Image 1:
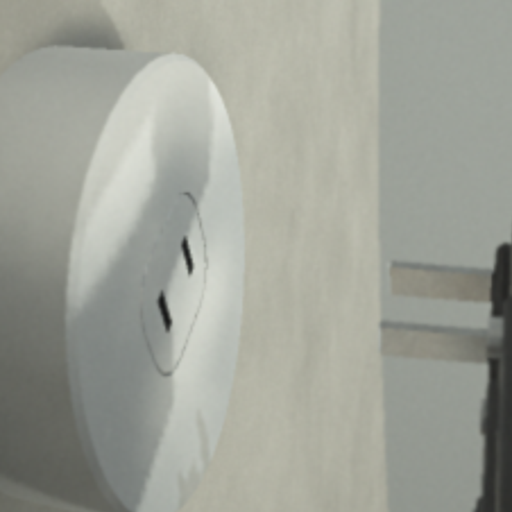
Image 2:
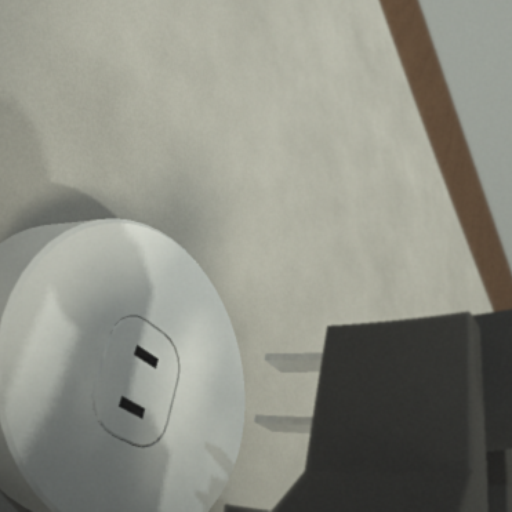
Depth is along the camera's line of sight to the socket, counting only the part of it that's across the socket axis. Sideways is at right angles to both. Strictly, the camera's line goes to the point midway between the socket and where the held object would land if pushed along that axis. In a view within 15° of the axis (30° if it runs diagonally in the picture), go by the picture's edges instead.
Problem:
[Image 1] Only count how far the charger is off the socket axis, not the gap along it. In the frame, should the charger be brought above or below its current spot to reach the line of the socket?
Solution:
Above

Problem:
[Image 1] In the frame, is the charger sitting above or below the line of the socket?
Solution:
Below

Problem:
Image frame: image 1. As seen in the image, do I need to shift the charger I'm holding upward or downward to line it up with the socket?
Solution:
upward

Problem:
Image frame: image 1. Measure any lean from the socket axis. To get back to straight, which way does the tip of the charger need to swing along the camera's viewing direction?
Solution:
Away from the camera

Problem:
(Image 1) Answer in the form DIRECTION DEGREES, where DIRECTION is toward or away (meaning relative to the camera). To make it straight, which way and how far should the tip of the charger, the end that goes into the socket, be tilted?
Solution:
away 2.5

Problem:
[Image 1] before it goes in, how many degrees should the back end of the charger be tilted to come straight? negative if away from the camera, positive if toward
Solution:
+2.5°

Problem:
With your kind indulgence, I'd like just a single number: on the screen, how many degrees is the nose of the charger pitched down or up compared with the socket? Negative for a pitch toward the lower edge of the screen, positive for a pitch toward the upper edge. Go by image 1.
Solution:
+1.9°

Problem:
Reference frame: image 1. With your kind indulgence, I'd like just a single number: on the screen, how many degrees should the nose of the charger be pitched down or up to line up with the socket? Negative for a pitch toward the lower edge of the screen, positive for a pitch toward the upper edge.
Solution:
-1.9°

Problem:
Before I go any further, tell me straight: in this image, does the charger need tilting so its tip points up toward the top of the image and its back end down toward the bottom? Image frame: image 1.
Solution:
No
